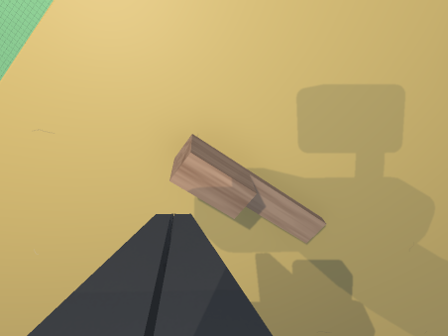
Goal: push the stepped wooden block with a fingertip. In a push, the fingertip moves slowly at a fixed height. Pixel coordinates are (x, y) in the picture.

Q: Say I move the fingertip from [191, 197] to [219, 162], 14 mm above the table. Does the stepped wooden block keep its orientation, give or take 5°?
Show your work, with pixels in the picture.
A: In the picture, it goes mostly up.
The center of mass is at [232, 184].
The push's line passes left of the center of mass.
Pushing up, left of the center of mass, turns it clockwise.
Answer: No.
